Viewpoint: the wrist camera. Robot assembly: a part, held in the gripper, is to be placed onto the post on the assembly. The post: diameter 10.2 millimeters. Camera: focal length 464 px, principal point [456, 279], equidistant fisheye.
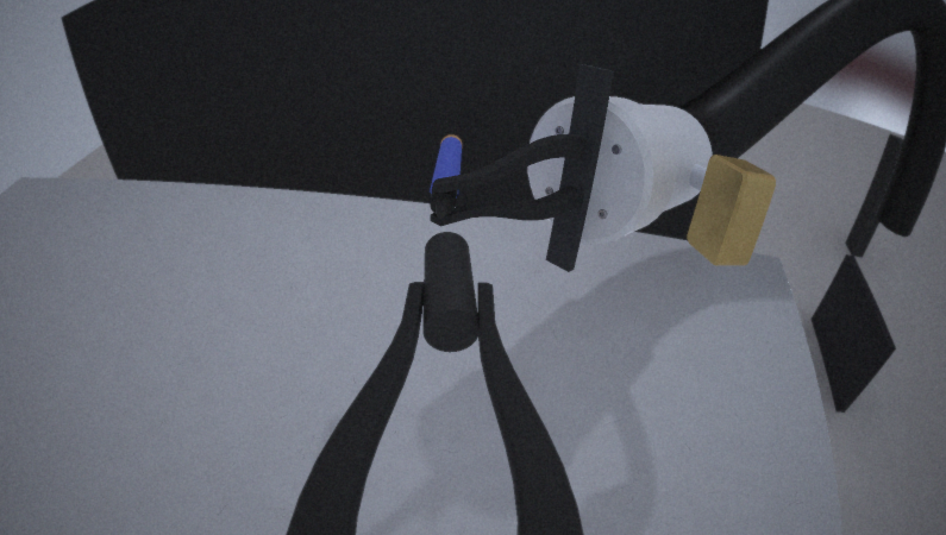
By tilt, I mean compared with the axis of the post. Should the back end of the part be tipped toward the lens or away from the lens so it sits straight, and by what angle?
Toward the lens, 3.5°
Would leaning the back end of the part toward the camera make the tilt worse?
No
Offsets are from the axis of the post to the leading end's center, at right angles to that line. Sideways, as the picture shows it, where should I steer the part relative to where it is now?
Further left
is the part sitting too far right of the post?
yes
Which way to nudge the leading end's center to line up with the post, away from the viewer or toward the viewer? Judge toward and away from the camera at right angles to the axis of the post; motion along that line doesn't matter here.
toward
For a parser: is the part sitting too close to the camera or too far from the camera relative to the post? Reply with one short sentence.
It is too far from the camera.
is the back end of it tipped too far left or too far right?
right
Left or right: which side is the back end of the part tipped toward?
Right
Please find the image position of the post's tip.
[440, 214]
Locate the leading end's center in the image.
[446, 250]
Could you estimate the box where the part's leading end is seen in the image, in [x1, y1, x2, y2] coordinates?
[424, 231, 469, 269]
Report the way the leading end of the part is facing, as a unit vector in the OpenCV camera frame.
[-0.05, -0.57, 0.82]
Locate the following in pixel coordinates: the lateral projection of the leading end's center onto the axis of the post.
[436, 245]
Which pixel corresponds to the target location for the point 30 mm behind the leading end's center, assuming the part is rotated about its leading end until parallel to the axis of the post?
[441, 306]
